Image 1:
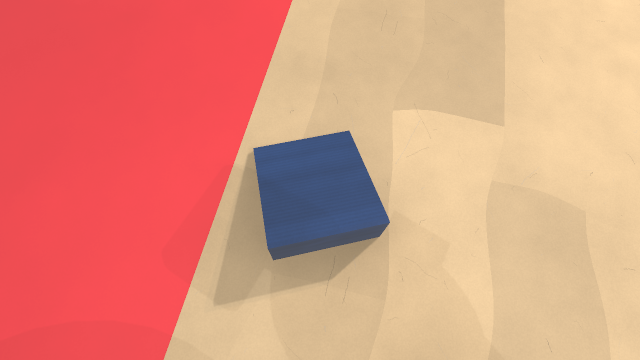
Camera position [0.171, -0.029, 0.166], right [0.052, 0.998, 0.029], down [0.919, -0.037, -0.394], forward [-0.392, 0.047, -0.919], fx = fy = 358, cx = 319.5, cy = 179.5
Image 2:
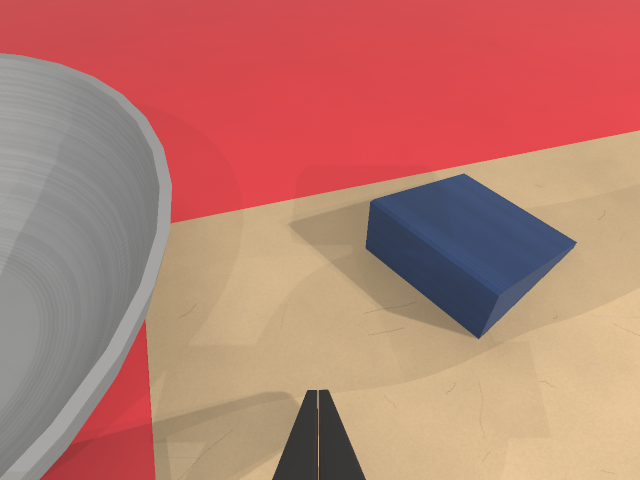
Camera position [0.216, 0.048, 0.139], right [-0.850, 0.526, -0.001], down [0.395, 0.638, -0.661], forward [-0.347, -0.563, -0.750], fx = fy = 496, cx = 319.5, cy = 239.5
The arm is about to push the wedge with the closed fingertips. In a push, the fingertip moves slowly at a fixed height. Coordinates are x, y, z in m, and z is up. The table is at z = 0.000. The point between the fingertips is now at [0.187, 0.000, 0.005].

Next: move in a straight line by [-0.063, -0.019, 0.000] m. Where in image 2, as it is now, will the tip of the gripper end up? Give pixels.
[444, 267]

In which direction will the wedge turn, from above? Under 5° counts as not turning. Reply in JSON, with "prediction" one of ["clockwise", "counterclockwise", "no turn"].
{"prediction": "no turn"}
